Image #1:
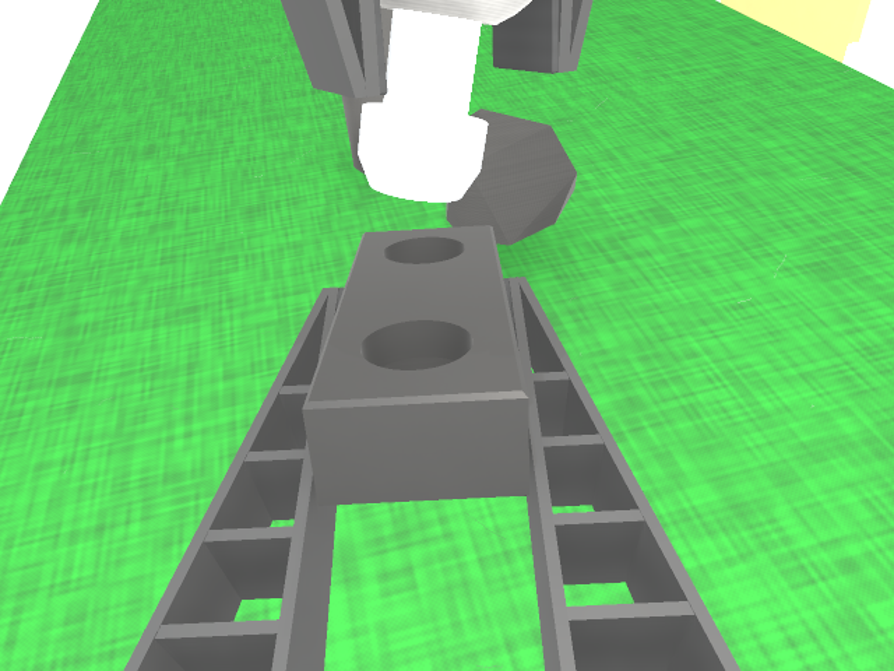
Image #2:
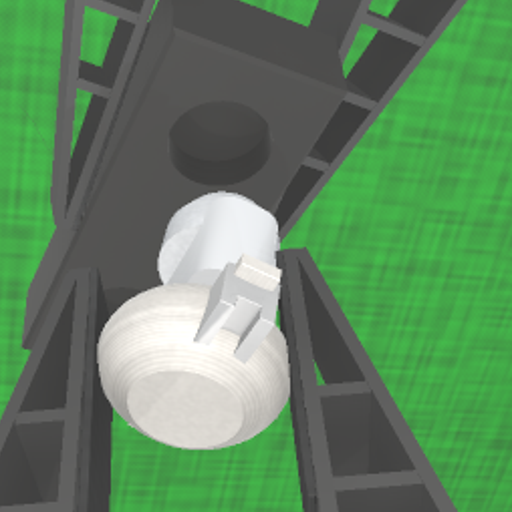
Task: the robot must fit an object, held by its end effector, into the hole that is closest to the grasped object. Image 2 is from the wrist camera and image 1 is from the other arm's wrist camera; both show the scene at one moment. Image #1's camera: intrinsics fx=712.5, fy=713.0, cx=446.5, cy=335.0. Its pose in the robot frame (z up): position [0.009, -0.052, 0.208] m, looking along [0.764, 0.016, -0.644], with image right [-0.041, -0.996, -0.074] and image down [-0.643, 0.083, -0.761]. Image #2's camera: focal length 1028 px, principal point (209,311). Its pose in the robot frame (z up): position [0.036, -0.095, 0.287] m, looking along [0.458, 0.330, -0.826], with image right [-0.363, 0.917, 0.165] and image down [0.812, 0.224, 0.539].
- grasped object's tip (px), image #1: (415,190)
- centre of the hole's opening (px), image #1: (416,343)
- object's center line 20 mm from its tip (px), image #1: (437,21)
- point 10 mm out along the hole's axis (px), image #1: (411,279)
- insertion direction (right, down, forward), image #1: [0.06, 0.90, 0.43]
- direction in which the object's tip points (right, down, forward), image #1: [-0.14, 0.91, 0.39]
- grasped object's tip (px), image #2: (226,226)
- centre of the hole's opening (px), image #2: (219,145)
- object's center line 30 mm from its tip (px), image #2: (190,385)
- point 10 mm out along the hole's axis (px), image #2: (223,185)
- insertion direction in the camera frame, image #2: [-0.04, -0.72, 0.69]
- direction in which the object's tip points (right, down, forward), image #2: [0.15, -0.68, 0.71]
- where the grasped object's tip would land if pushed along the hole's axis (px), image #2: (218,125)
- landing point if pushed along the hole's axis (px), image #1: (428,353)

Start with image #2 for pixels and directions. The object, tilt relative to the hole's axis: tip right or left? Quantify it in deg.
right, 11.2 degrees

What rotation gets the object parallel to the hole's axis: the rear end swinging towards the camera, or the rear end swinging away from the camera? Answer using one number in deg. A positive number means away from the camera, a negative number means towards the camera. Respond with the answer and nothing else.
3.6

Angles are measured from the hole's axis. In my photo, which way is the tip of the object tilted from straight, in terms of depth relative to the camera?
Away from the camera

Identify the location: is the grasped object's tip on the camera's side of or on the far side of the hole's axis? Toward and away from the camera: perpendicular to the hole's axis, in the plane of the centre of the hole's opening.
camera's side

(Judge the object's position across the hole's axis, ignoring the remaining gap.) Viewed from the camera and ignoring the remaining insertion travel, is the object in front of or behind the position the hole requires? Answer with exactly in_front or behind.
in_front
